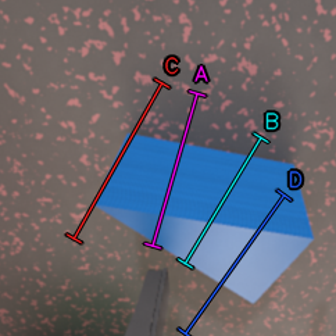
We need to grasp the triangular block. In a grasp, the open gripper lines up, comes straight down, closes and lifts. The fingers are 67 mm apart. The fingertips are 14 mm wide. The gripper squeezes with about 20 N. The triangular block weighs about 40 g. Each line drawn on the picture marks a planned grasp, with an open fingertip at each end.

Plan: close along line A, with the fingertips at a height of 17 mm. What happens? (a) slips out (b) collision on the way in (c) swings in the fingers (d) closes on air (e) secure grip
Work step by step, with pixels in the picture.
Open fingertips: (152, 245) and (197, 93)
Way in: clear.
The fingers overlap it by 23 mm from their tips.
Width at the pads: 14 mm
Once gripped, the pads press on it about 15° from head-on.
Weight: about 40 g
Center of mass: (226, 209), 21 mm horizontally from the middle of where it's gripped
The pads can hold that.
Answer: e
